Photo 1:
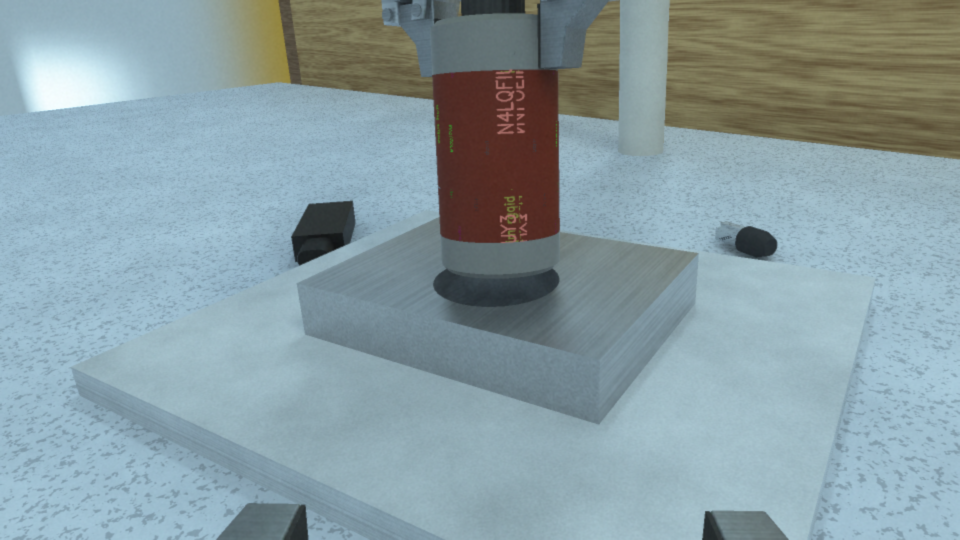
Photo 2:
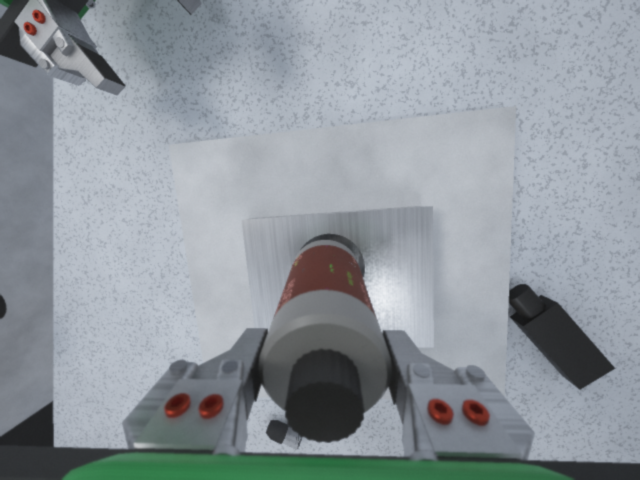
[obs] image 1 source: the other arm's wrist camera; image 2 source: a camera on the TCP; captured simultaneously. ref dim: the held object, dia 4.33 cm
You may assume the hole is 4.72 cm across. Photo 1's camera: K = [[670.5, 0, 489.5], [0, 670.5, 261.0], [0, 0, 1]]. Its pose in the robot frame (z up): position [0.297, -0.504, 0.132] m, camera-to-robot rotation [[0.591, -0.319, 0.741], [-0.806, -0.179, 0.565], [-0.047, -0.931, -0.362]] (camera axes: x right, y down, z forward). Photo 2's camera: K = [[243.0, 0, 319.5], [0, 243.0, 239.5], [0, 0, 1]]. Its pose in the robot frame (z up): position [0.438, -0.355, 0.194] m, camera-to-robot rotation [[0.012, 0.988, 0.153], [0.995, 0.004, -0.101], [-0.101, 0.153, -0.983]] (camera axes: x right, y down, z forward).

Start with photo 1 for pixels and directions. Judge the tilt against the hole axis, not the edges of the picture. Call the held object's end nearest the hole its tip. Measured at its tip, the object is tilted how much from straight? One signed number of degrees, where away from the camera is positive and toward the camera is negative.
-8.3°

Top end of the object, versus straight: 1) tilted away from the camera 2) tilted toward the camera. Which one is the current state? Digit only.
1

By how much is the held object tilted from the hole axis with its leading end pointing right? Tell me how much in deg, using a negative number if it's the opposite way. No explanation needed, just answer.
-0.8
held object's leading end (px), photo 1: [501, 265]
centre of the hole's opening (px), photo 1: [496, 279]
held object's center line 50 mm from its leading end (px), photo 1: [496, 126]
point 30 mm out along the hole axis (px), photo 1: [492, 202]
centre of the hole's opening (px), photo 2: [329, 268]
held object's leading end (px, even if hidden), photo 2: [325, 270]
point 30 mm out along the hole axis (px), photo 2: [326, 282]
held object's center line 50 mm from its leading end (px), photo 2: [325, 314]
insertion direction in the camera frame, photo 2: [0.10, -0.15, 0.98]
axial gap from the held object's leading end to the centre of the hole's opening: 6.3 mm
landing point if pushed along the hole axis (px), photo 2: [326, 268]
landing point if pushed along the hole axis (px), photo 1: [501, 281]
